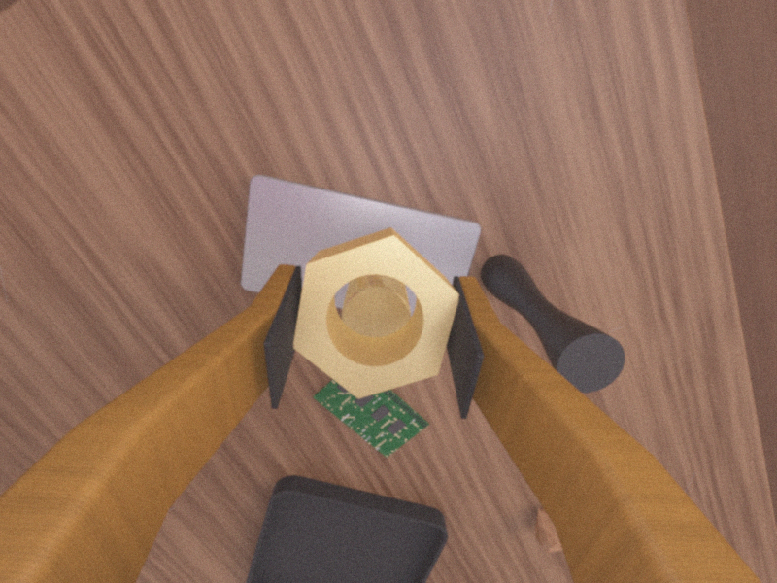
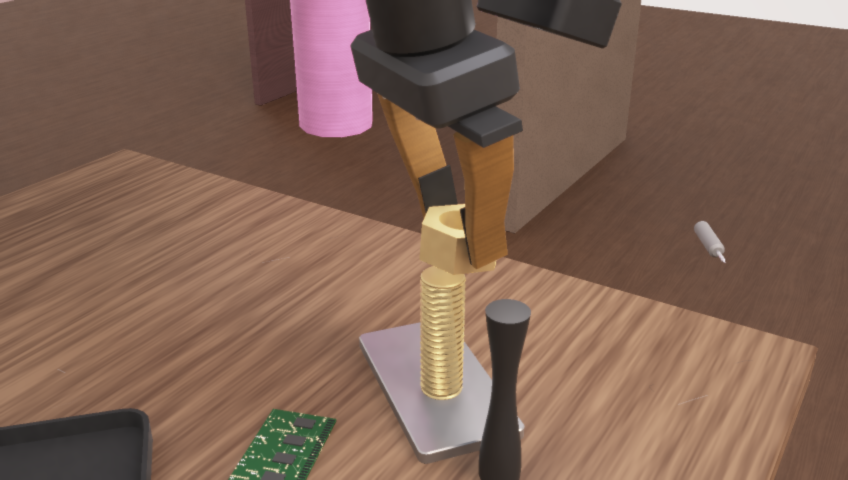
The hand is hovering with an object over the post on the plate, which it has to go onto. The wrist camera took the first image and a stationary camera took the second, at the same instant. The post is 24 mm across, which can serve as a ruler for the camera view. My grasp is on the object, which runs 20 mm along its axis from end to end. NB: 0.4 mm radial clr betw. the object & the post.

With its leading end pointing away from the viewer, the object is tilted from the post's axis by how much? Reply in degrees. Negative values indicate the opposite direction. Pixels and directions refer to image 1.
4
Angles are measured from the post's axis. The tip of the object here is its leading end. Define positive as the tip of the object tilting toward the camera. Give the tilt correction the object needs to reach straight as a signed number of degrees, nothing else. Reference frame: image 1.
4
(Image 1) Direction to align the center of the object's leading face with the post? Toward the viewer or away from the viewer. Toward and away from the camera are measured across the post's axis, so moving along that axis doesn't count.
Away
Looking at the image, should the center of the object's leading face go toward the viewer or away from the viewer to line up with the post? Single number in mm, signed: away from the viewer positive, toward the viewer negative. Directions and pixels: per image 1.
10.3
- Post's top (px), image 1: (376,319)
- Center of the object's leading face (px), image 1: (375,299)
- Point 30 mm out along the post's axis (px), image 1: (375,366)
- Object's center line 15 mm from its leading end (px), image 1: (375,315)
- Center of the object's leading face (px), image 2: (459,256)
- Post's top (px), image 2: (442,275)
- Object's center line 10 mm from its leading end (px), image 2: (461,238)
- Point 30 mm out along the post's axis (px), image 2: (443,223)
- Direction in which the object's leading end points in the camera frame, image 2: [-0.07, 0.90, 0.43]
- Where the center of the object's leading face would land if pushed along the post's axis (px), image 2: (459,269)
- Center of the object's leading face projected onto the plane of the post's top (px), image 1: (375,290)
